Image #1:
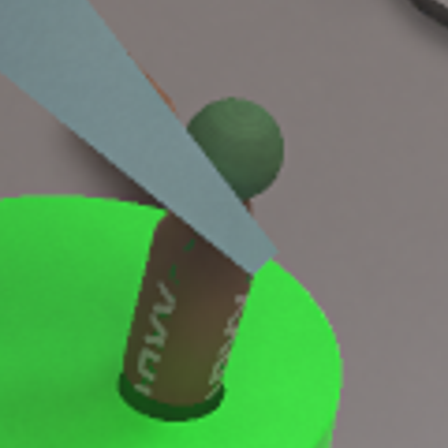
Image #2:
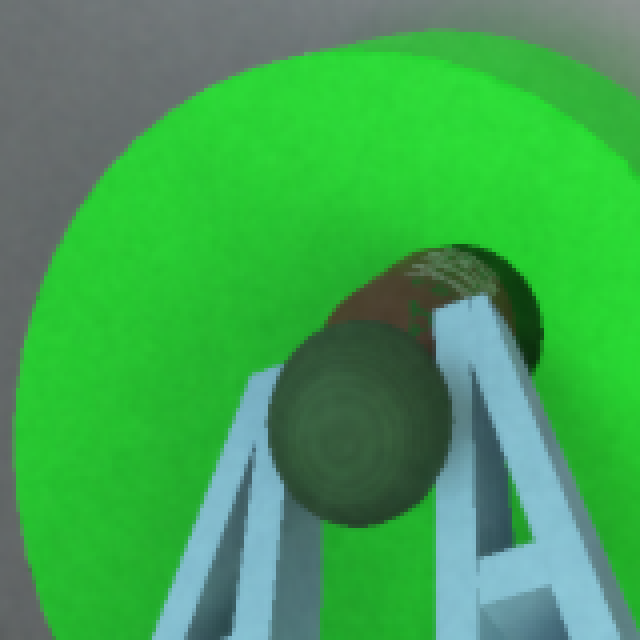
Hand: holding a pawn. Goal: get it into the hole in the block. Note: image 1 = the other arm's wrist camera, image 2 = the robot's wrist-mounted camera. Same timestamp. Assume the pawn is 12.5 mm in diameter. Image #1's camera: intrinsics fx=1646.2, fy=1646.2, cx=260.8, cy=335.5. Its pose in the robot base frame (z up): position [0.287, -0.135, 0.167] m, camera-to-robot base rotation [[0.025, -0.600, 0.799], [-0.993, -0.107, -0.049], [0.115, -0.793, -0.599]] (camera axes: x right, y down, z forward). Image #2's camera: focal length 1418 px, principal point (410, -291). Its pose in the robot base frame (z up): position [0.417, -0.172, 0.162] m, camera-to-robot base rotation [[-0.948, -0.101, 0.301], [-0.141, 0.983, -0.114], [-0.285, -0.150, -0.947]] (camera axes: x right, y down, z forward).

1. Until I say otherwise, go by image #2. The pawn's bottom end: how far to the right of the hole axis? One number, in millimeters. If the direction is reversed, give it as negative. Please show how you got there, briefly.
Leading end at (441, 326), hole at (466, 326)
Gap along the axis ≈ 1.1 mm
Pushed straight in, it lands at (444, 323)
Its miss has a component of 21.4 px left
Scale that way ≈ 11.56 px/mm
Offset = 21.4 / 11.56 = 1.9 mm
=> -1.9

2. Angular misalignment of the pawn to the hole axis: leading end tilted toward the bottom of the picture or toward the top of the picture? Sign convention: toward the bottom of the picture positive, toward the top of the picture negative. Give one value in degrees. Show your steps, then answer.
Leading end at (441, 326)
30 mm back along its center line: (374, 403)
If it were straight, that would be at (316, 450)
The difference has a component of 50.3 px toward the top of the picture
At about 16.85 px/mm, that's 50.3 / 16.85 = 3.0 mm
Its rear end leans asin(3.0 / 30) = 6° that way, so its leading end points toward the bottom of the picture
=> 6

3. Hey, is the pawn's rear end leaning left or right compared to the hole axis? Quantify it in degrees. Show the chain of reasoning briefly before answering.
Leading end at (441, 326)
30 mm back along its center line: (374, 403)
If it were straight, that would be at (316, 450)
The difference has a component of 56.4 px right
At about 15.01 px/mm, that's 56.4 / 15.01 = 3.8 mm
Its rear end leans asin(3.8 / 30) = 7° that way, so its leading end points left
=> 7° right
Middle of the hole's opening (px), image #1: (171, 386)
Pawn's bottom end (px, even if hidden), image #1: (172, 370)
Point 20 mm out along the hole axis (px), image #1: (185, 252)
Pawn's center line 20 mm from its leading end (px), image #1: (205, 249)
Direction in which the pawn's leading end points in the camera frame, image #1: [-0.23, 0.70, 0.67]
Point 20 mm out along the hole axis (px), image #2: (395, 400)
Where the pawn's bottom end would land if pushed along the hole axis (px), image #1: (171, 377)

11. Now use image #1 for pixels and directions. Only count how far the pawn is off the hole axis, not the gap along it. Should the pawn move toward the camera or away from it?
toward

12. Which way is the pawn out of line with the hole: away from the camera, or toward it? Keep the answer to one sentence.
It is out of line away from the camera.

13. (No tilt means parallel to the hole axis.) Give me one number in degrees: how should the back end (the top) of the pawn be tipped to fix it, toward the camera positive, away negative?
-6°
